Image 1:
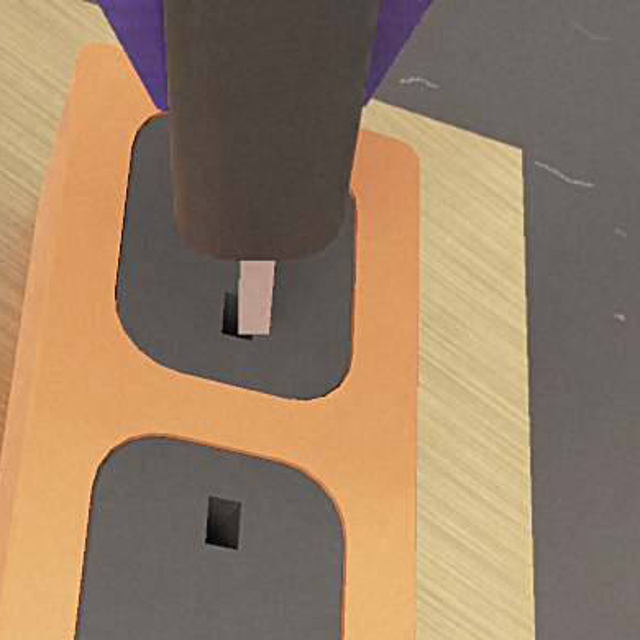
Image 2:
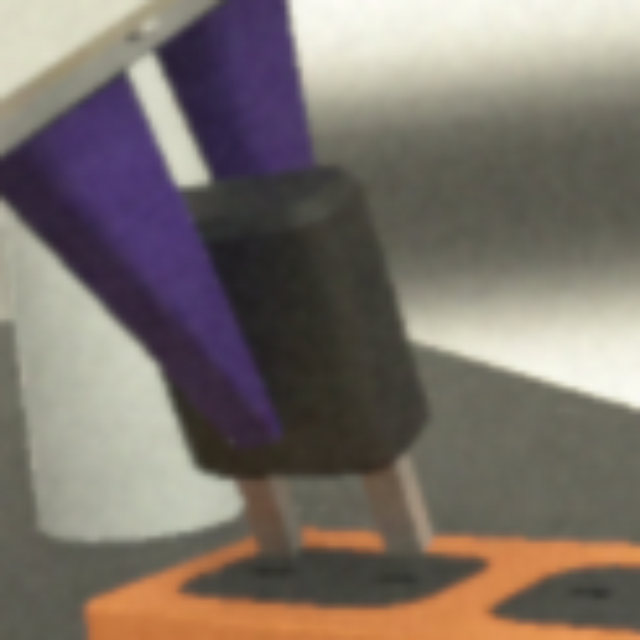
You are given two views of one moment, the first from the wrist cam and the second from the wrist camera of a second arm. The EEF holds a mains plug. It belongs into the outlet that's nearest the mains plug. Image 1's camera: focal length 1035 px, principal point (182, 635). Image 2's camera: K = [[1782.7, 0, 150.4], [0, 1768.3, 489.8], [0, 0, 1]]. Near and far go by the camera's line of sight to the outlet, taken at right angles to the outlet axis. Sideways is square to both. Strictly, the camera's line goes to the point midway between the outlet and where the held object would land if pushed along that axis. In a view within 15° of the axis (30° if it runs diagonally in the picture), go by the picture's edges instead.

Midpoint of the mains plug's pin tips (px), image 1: (252, 249)
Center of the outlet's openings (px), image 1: (243, 250)
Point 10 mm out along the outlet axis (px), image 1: (270, 205)
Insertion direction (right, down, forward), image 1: [-0.31, 0.27, 0.91]
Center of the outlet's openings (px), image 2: (332, 575)
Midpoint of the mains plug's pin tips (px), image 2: (345, 550)
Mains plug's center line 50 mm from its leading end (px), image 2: (249, 254)
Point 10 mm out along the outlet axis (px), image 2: (326, 512)
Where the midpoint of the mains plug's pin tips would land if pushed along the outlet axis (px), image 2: (347, 576)
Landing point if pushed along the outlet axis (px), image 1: (242, 267)

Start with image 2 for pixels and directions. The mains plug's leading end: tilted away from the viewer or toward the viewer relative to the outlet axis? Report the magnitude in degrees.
Away, 16°

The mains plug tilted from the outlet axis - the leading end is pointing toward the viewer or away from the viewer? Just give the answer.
Away

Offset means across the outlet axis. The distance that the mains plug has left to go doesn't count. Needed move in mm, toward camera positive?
-1.5 mm

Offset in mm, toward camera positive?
1.5 mm

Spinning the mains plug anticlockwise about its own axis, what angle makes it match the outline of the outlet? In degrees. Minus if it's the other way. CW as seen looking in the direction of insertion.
-4

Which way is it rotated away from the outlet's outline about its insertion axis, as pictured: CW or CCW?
CCW

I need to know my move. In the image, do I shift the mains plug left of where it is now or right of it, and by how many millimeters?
Left of it, 2.4 mm

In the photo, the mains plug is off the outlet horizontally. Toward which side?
The right side
